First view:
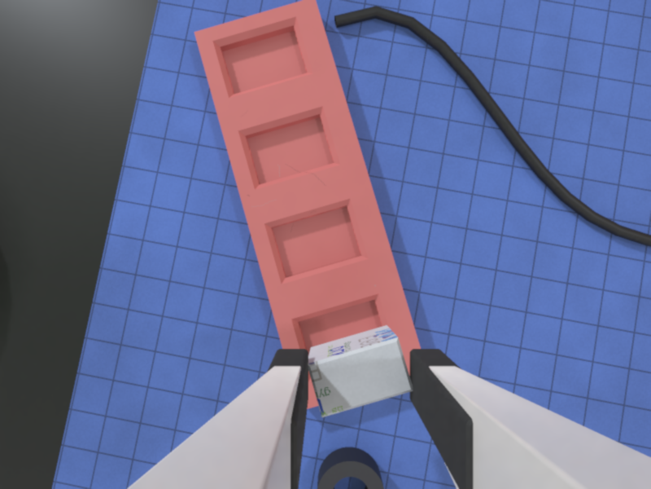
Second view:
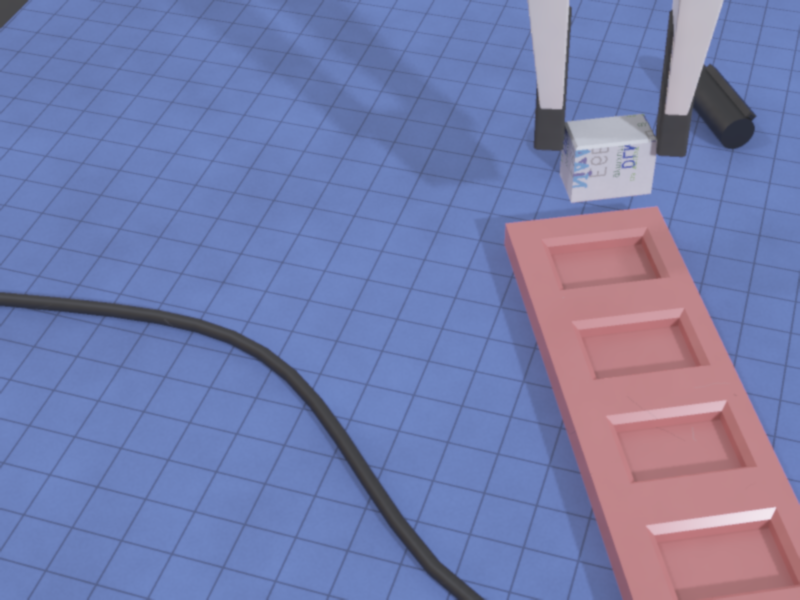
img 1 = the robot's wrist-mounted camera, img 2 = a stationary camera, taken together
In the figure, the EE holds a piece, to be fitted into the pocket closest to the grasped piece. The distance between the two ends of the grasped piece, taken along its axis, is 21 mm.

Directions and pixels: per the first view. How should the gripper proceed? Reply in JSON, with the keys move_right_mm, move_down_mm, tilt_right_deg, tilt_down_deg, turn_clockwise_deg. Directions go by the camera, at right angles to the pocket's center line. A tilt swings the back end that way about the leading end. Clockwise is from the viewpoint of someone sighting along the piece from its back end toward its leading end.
{"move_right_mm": -2.6, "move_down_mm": -0.8, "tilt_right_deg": 0, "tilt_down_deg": 0, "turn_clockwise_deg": 0}
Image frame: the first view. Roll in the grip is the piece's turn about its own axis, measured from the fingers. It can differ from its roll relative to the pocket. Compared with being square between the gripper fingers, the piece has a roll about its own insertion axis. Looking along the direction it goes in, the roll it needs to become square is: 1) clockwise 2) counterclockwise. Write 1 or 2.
1
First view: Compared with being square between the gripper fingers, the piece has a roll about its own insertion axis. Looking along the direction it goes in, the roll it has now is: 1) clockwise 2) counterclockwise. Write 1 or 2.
2
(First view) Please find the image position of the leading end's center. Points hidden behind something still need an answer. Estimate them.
(355, 357)
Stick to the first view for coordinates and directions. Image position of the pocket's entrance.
(343, 337)
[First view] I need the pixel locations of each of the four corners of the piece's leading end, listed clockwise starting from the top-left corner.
(313, 348), (384, 327), (396, 367), (325, 387)
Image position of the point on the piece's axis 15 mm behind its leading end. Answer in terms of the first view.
(358, 371)
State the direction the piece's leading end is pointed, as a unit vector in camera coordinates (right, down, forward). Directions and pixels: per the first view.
[0.02, 0.05, 1.00]
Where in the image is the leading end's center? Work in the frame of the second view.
(604, 185)
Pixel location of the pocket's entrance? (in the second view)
(604, 257)
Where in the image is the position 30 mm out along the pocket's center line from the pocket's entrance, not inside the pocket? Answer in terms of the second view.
(613, 185)
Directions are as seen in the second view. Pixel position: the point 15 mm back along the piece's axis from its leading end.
(608, 146)
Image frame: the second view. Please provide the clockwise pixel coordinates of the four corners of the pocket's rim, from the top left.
(548, 242), (643, 231), (662, 273), (564, 285)
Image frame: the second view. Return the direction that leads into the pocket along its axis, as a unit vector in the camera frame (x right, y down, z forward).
[0.01, 0.73, 0.68]
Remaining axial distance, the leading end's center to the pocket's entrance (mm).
29 mm
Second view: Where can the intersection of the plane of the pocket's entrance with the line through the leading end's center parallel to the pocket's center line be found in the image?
(596, 255)
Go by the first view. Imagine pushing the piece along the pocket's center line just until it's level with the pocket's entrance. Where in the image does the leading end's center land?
(350, 339)
